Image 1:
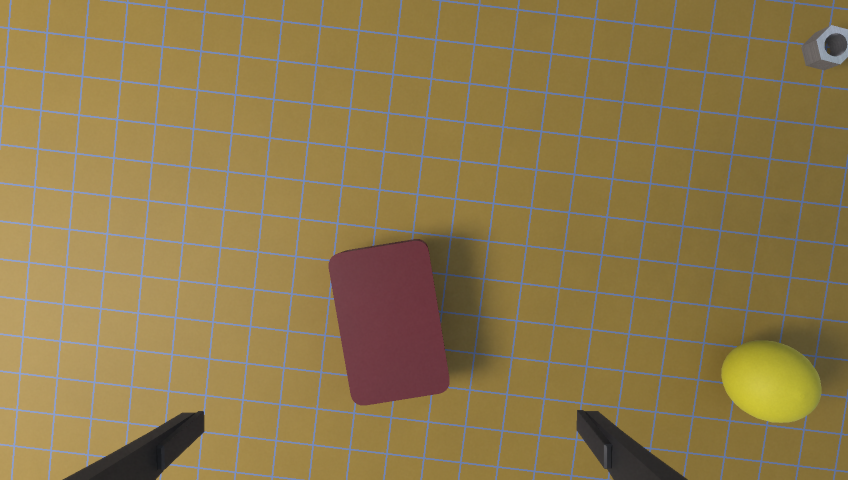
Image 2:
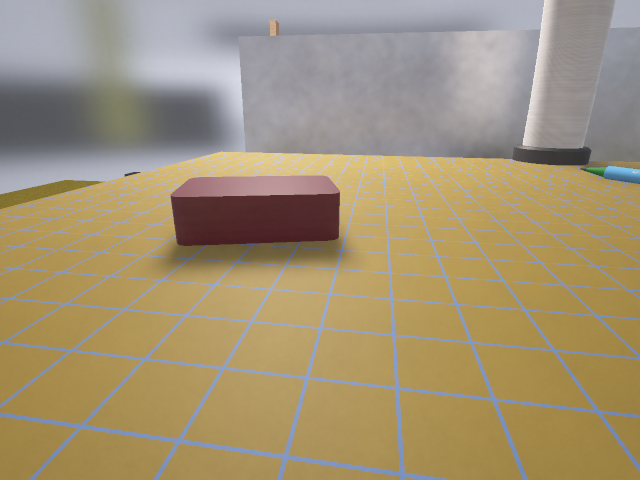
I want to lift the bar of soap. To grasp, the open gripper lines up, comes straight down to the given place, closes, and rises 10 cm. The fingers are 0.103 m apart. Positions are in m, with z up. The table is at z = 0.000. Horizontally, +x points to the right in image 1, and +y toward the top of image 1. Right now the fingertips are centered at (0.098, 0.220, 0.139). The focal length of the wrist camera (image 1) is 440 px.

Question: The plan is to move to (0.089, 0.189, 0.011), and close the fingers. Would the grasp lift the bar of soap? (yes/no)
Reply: yes

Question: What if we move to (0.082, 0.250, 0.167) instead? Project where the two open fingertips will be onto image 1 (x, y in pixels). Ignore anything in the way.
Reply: (58, 339) and (547, 337)

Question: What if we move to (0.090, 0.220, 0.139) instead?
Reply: (175, 420) and (546, 418)
